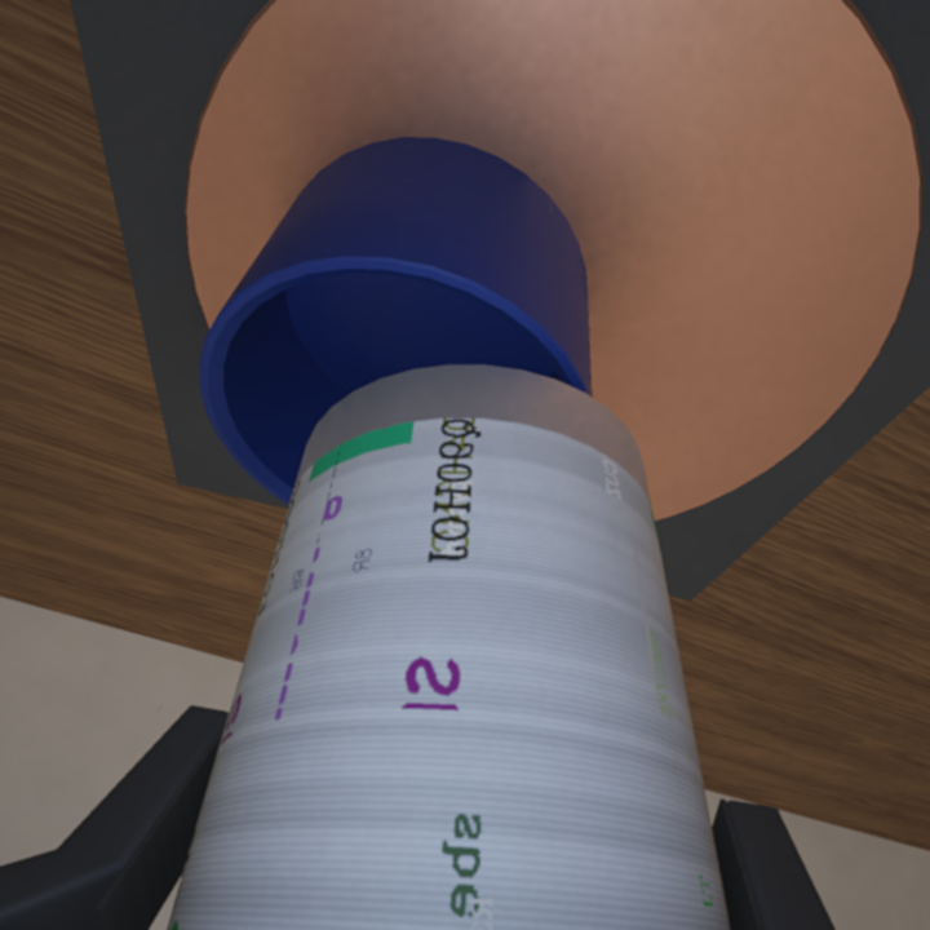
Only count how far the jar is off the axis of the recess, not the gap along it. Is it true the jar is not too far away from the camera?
No
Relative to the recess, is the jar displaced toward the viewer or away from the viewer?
Away from the viewer
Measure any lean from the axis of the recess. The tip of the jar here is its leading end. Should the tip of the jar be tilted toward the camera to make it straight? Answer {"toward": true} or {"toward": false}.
{"toward": false}
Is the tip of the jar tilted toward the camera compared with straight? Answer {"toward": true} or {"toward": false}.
{"toward": true}
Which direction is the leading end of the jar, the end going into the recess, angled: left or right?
left
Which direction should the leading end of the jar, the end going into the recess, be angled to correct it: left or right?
right
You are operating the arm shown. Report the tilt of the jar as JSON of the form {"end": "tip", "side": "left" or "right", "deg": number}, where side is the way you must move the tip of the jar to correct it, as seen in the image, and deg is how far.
{"end": "tip", "side": "right", "deg": 4}
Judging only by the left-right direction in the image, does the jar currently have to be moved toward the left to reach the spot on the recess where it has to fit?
Yes
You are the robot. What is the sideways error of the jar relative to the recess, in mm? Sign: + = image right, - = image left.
+16.5 mm
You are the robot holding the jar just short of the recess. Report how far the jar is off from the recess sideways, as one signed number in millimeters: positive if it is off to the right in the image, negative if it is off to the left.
+16.5 mm
